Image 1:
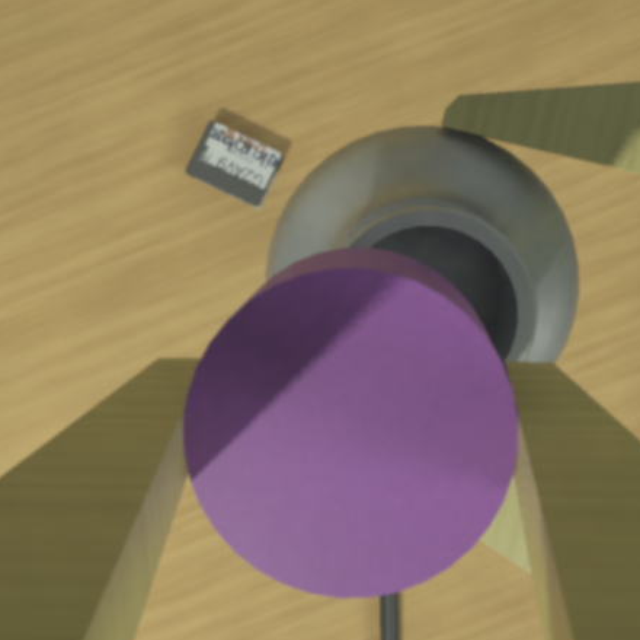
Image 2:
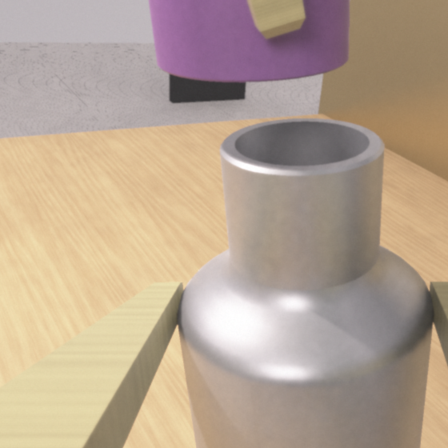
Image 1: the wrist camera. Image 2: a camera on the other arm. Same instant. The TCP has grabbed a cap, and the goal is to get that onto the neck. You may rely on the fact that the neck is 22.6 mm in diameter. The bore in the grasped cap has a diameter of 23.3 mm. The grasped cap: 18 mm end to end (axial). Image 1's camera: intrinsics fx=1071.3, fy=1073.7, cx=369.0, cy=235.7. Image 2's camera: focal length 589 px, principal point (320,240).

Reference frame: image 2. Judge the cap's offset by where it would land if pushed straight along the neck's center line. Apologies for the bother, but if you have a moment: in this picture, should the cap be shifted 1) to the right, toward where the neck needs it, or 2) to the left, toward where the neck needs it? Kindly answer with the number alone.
1

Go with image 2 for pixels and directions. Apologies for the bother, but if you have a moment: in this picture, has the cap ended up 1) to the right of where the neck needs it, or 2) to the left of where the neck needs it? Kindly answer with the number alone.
2

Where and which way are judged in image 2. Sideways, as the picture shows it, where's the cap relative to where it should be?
Too far left

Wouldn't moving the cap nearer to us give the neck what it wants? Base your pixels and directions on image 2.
Yes

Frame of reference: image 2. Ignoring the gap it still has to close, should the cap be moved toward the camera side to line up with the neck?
Yes
